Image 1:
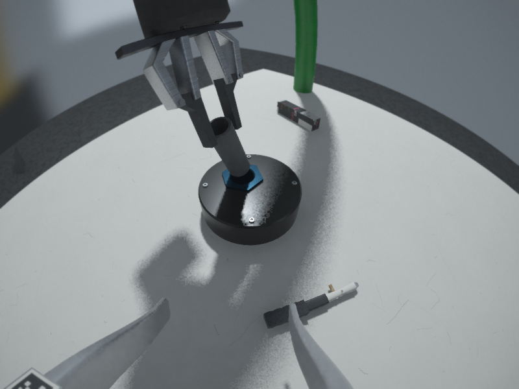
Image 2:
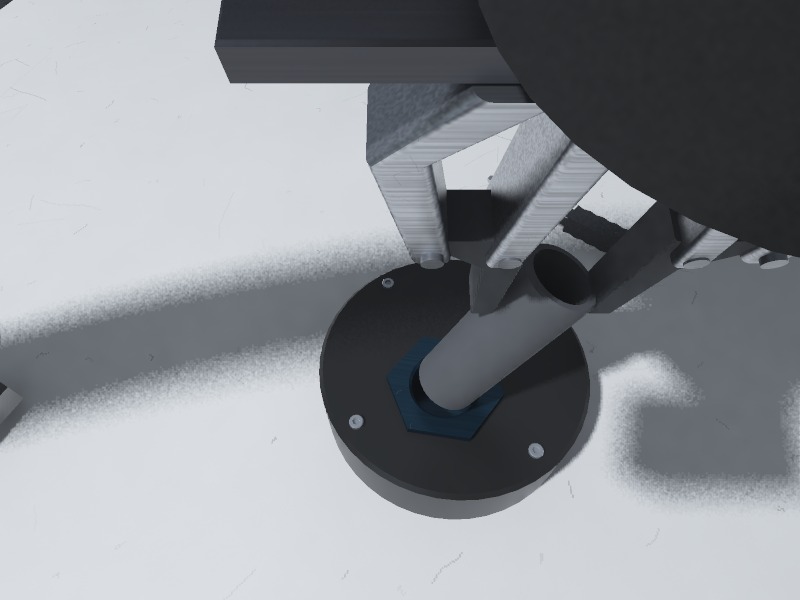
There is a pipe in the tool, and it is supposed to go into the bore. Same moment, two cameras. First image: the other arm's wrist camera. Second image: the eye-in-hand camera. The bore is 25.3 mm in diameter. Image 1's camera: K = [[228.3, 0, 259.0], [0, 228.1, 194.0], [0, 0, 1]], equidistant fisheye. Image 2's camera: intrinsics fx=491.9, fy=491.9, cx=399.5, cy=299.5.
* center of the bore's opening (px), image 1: (242, 175)
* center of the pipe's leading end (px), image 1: (239, 166)
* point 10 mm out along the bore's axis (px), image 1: (241, 168)
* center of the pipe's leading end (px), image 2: (447, 379)
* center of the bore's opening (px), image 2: (444, 384)
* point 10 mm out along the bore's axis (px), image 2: (446, 371)
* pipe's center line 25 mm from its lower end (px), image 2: (483, 347)
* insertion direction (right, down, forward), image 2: [0.00, 0.59, 0.81]
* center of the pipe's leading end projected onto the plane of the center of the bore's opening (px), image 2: (445, 392)
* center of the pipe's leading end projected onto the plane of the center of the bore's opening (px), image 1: (239, 174)

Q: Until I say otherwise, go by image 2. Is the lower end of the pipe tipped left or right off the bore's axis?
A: left

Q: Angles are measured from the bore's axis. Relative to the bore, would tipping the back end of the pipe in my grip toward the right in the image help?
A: No

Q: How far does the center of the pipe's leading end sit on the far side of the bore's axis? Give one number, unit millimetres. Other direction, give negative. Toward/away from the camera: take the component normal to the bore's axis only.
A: -3.2

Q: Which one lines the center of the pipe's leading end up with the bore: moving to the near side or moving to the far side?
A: far side

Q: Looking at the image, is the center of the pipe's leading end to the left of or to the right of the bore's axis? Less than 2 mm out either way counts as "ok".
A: ok

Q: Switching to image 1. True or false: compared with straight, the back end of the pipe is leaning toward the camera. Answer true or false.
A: true

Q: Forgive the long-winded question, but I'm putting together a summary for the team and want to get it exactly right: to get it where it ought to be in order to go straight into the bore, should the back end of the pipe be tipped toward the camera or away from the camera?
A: Away
